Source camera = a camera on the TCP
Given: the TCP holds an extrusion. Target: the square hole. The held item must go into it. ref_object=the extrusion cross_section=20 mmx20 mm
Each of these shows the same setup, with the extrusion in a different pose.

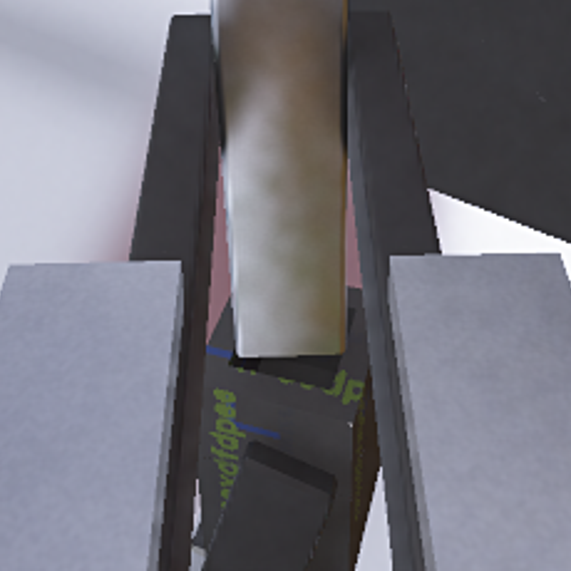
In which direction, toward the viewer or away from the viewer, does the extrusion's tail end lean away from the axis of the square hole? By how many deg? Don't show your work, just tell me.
Toward, 1 degree
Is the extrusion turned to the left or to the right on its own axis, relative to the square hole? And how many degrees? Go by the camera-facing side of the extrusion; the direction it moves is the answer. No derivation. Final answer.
Right, 18 degrees
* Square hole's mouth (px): (294, 336)

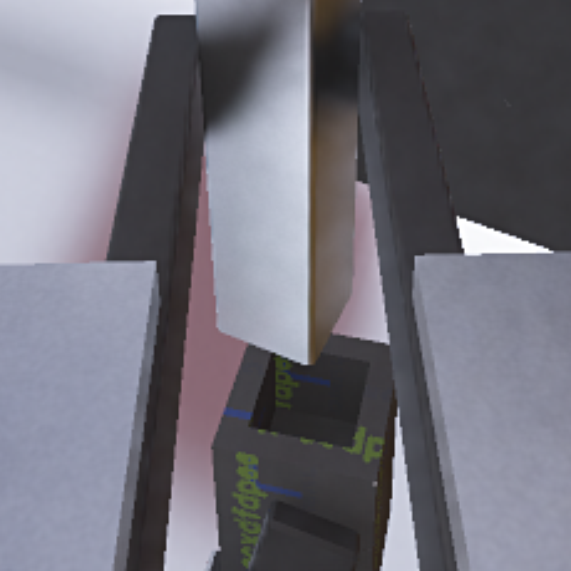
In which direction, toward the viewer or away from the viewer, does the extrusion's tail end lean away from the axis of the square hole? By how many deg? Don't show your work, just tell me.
Toward, 2 degrees
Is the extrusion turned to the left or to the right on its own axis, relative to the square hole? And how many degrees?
Left, 12 degrees
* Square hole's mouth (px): (311, 393)

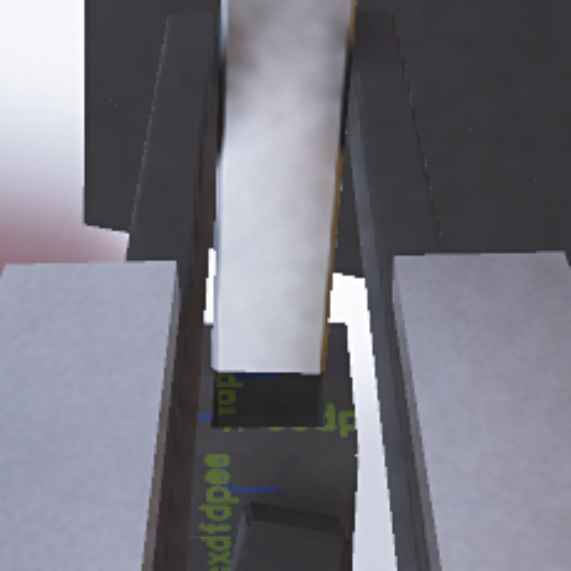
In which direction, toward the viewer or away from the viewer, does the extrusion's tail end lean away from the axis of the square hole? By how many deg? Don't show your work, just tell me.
0 degrees
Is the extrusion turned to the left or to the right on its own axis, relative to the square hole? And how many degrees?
0 degrees
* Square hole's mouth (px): (268, 382)

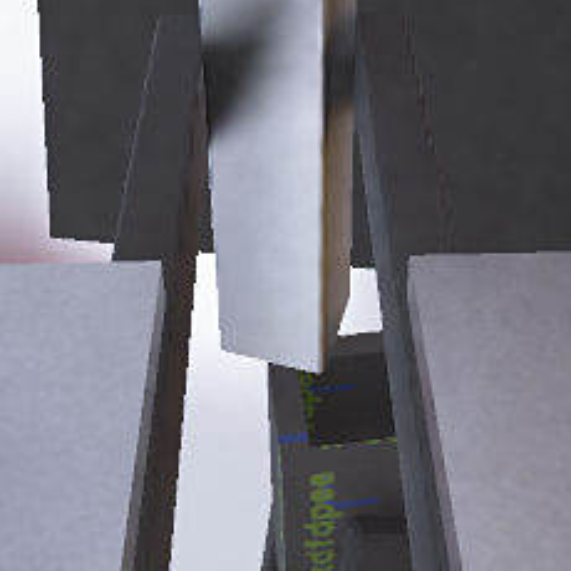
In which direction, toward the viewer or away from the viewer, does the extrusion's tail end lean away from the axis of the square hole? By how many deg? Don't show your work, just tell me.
Toward, 2 degrees
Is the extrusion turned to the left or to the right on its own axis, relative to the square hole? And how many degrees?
Left, 23 degrees
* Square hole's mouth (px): (355, 396)

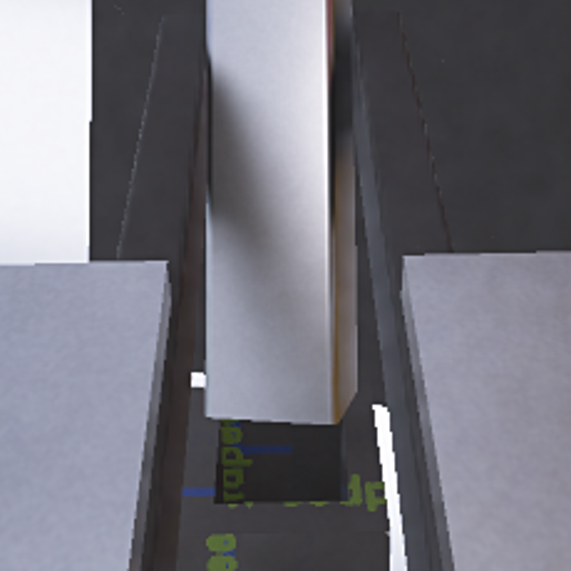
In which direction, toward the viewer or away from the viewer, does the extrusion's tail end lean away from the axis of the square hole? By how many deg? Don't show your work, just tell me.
Away, 25 degrees
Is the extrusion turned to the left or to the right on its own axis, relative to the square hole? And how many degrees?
Left, 14 degrees
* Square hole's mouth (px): (281, 451)

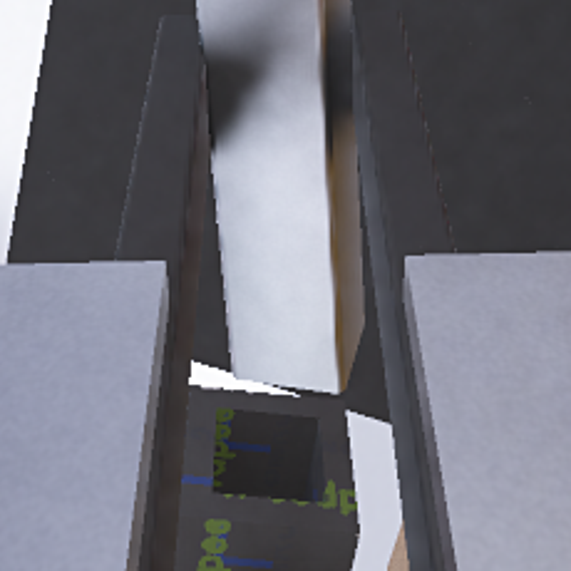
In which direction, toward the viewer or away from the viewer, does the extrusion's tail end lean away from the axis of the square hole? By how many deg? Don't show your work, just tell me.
Toward, 2 degrees
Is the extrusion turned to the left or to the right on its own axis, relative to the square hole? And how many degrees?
Left, 17 degrees
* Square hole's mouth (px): (269, 453)

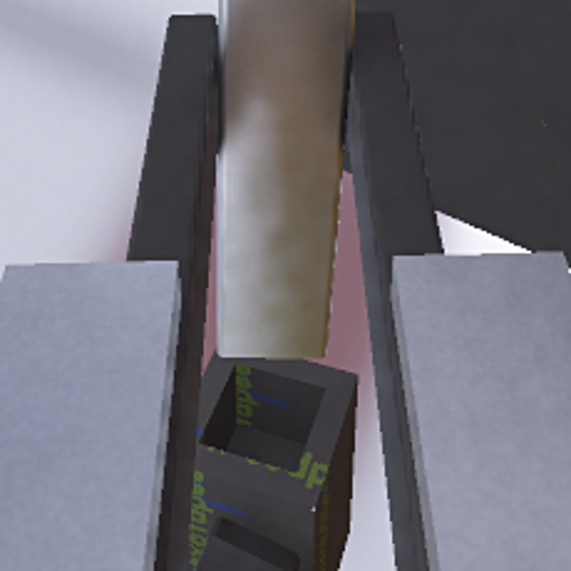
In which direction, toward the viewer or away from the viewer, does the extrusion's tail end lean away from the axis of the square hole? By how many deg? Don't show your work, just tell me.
0 degrees
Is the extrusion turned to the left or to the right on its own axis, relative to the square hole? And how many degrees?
Right, 20 degrees
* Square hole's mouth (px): (263, 414)

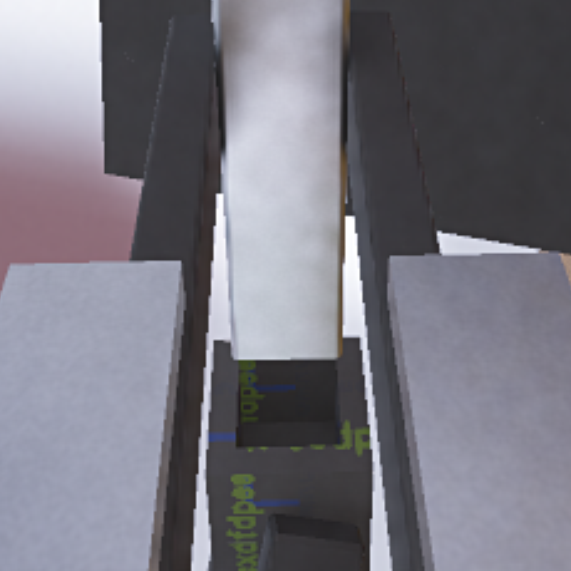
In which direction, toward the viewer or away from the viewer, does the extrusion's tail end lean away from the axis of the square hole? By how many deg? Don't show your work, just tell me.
0 degrees
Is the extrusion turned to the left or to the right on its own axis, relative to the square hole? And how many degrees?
0 degrees
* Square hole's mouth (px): (288, 400)
